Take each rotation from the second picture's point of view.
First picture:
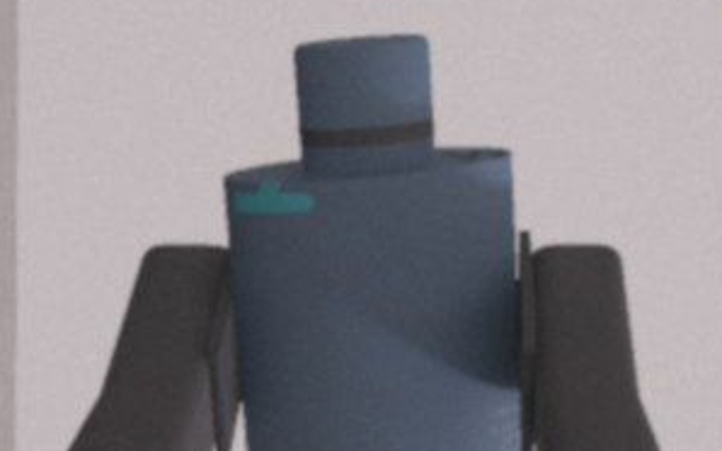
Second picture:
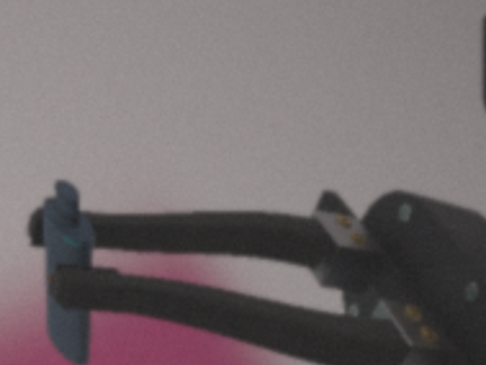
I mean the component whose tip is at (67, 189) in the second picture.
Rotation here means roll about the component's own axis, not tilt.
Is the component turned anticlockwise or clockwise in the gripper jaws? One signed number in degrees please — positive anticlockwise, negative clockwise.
12.7
